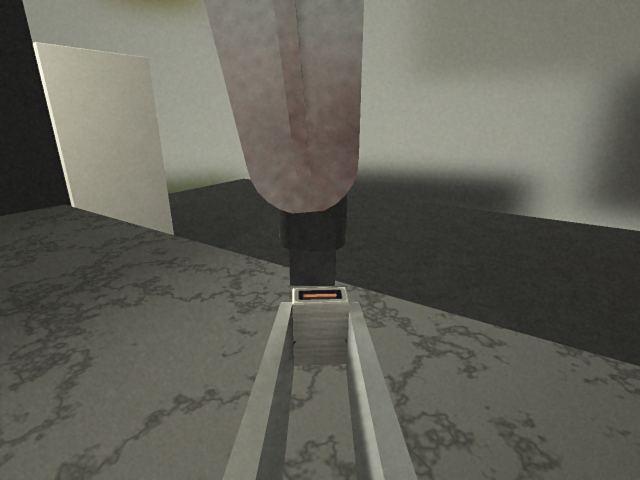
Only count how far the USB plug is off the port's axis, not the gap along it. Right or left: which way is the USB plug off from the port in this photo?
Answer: It's off to the left.

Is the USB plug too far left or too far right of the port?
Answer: left

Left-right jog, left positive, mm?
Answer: -2.2 mm

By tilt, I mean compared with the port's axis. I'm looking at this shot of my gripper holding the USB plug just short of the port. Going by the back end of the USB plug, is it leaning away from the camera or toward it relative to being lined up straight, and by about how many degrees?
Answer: Toward the camera, 4°

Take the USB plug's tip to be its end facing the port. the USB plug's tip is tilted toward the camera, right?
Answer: no

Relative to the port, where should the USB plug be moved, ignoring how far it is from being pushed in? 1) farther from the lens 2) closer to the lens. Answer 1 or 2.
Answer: 1

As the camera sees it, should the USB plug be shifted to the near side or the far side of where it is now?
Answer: the far side
